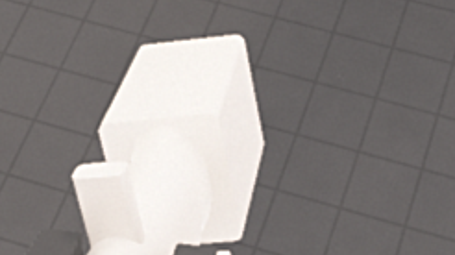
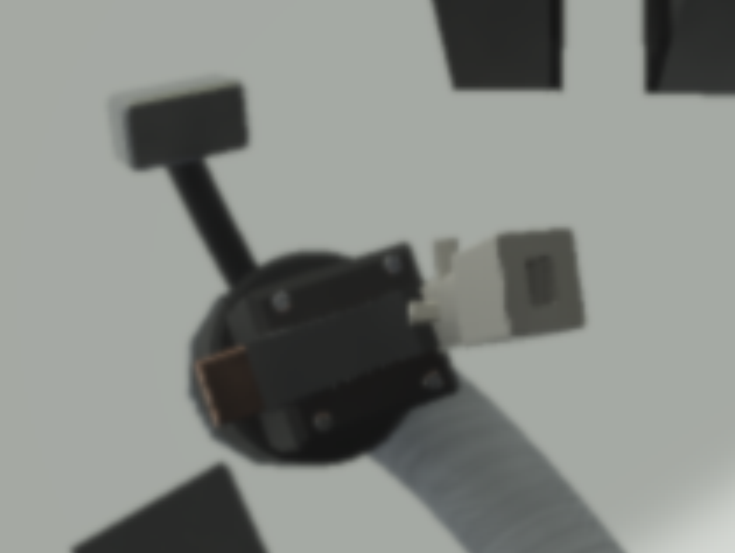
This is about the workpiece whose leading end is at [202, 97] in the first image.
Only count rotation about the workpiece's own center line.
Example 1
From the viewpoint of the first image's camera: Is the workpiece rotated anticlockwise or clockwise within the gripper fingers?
Anticlockwise
